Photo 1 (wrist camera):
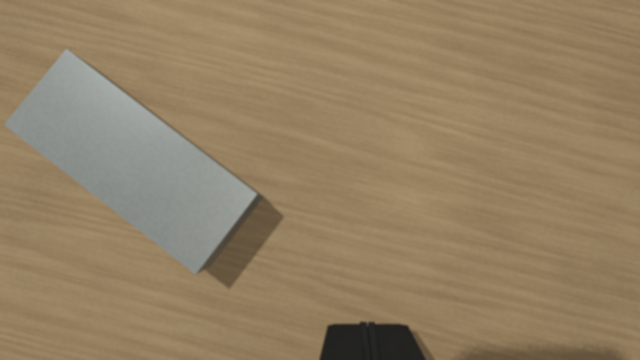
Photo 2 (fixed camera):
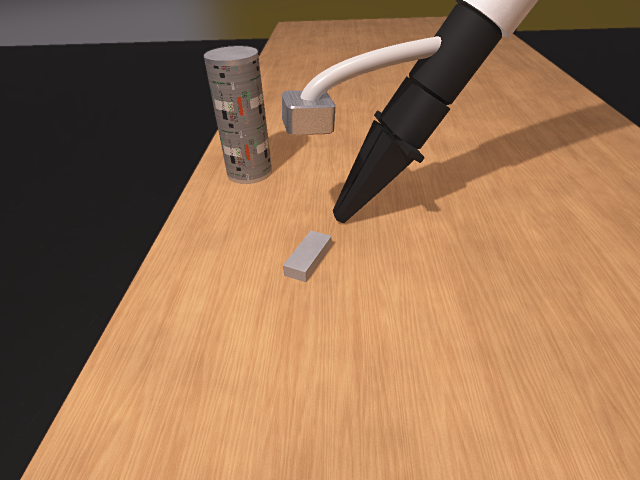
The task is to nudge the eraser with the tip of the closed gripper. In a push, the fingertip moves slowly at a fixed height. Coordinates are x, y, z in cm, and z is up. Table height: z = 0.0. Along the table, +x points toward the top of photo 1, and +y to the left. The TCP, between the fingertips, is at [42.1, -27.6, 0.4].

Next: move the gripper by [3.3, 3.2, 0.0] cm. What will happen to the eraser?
It slides, and turns counterclockwise by about 10° (seen from above).

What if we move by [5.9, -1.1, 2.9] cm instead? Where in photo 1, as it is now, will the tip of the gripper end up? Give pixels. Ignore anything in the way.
[446, 18]
